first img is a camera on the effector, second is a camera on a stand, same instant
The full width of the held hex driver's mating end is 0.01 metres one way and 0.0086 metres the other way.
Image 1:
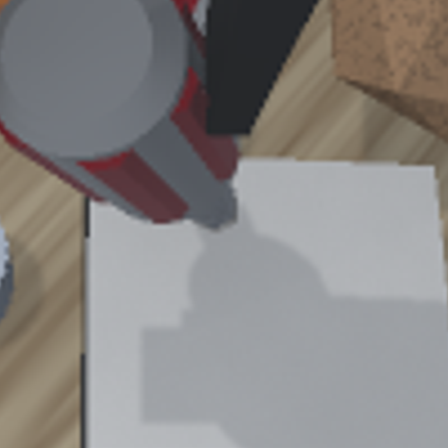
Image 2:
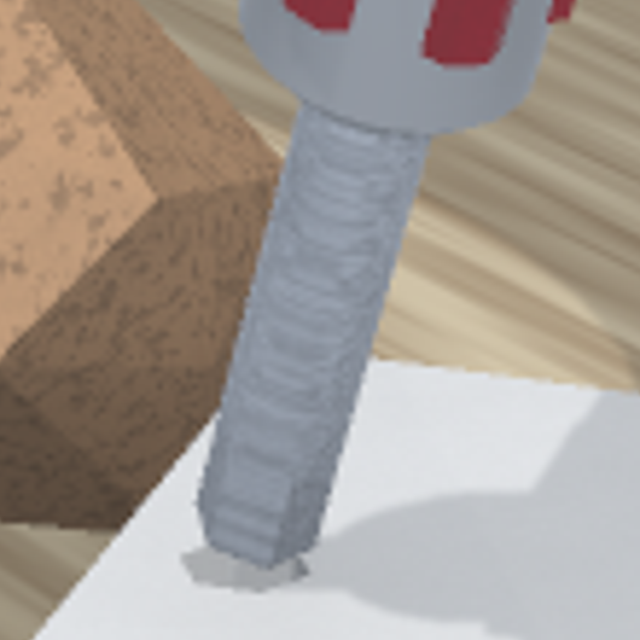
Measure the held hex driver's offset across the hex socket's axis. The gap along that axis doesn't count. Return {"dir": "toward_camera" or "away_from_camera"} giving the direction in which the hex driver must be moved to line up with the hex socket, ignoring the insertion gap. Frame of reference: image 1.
{"dir": "away_from_camera"}
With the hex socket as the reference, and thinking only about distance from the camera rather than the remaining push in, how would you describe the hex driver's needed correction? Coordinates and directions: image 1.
Further from the camera
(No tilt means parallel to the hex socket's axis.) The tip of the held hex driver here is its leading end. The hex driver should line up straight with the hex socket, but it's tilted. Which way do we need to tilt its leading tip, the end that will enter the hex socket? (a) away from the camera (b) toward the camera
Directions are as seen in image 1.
b
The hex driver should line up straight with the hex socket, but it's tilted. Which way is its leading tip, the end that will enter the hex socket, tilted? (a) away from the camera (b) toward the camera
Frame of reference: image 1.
a
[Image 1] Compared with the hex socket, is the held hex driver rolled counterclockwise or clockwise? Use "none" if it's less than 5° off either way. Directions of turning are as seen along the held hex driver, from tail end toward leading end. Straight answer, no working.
none
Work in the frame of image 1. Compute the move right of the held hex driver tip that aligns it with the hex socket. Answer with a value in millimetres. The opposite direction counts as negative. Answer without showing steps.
0
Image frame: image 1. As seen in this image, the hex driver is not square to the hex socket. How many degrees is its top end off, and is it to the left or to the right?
10.3 degrees, to the left
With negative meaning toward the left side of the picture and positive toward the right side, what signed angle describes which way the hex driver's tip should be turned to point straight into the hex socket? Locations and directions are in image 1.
-10.3°
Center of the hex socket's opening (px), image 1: [213, 208]
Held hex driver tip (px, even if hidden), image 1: [213, 205]
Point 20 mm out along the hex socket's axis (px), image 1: [225, 161]
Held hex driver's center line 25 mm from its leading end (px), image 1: [191, 180]
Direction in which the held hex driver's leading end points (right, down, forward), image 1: [0.21, -0.01, 0.98]
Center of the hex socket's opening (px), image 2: [245, 565]
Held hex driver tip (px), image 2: [253, 530]
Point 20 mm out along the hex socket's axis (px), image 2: [252, 326]
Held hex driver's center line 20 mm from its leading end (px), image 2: [306, 337]
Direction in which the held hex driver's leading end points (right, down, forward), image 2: [-0.24, 0.77, 0.59]
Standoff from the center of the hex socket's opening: 3 mm
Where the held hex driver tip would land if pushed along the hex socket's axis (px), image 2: [252, 568]
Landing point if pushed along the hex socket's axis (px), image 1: [211, 212]
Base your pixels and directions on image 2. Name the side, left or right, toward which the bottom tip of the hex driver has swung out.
left
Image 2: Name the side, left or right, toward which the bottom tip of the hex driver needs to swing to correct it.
right
